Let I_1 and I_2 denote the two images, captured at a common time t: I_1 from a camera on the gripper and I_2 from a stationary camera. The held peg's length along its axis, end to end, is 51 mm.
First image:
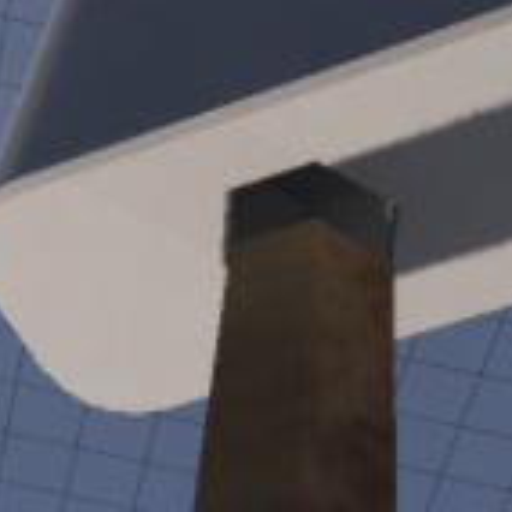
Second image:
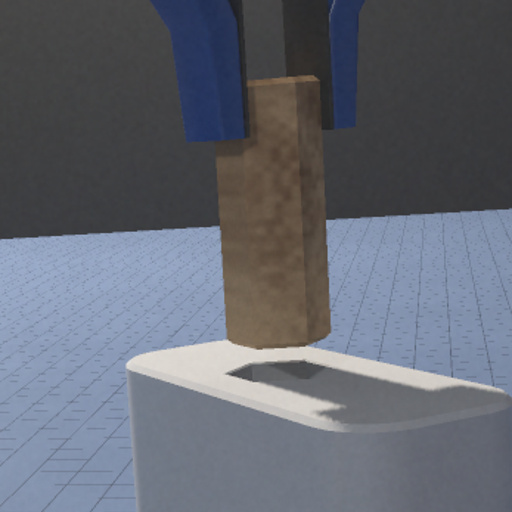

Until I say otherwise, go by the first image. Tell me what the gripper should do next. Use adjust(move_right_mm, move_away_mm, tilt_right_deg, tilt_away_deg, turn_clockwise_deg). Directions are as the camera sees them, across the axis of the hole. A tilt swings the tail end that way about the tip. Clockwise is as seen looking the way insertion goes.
adjust(-0.4, 0.0, 0, 0, 0)

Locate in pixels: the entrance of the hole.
[309, 237]

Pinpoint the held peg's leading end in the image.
[309, 281]

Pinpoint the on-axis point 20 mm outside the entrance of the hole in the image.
[297, 396]

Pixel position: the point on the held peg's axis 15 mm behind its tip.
[300, 407]

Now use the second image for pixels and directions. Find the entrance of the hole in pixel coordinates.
[280, 370]

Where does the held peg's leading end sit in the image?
[278, 341]

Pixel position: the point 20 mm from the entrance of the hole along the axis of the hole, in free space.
[275, 271]

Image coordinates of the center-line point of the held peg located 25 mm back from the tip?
[272, 216]

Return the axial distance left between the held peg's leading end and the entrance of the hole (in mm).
6 mm

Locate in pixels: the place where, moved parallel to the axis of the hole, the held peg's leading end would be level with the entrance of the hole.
[280, 370]

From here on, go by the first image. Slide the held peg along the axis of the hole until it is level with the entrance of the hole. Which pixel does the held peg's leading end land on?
[312, 237]
